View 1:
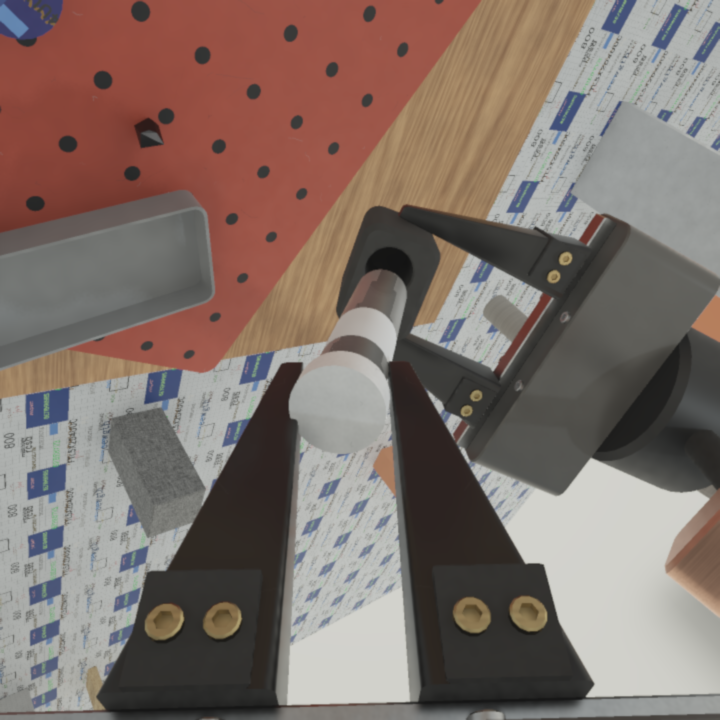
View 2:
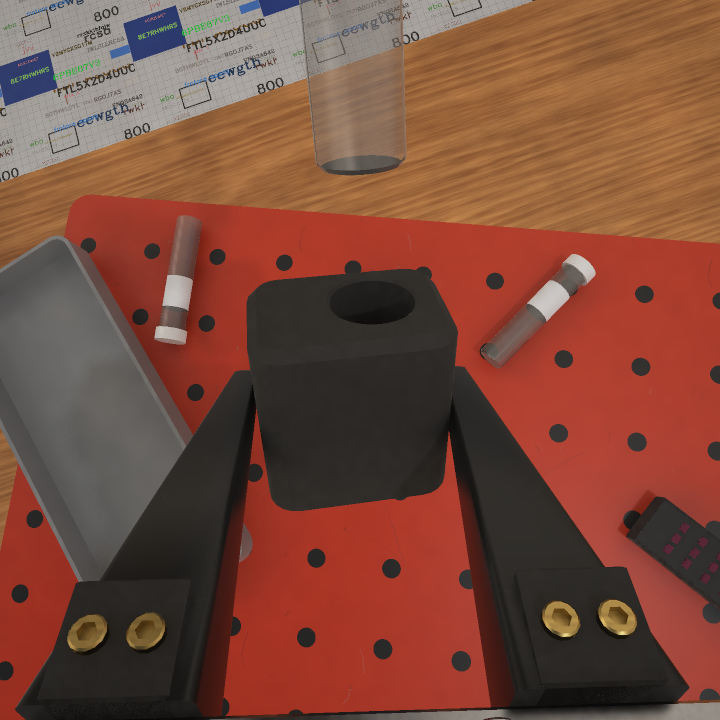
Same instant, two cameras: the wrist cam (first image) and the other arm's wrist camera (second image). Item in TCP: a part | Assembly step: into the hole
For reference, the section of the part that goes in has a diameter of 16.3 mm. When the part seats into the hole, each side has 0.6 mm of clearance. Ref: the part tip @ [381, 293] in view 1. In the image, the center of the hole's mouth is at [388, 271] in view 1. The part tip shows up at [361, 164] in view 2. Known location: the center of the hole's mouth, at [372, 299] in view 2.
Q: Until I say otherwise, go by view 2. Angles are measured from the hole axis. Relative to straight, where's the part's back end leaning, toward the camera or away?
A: It's leaning away from the camera.

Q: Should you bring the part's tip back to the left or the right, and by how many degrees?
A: The left, 3°

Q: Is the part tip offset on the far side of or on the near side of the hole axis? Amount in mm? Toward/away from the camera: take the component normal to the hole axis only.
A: far side, 2.2 mm

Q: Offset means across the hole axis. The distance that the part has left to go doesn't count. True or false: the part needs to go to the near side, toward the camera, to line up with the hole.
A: True
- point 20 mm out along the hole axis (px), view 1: [389, 286]
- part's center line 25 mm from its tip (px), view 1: [372, 318]
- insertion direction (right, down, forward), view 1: [0.02, -0.39, 0.92]
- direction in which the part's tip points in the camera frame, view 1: [0.13, -0.38, 0.91]
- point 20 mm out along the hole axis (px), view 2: [371, 204]
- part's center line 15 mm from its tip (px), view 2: [355, 72]
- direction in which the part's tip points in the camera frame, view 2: [0.06, 0.85, 0.52]
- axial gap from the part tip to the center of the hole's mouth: 26.6 mm
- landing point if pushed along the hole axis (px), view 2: [363, 293]
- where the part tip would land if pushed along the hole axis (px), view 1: [381, 272]

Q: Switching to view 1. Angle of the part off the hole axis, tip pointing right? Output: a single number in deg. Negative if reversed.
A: 6

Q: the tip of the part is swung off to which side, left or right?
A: right
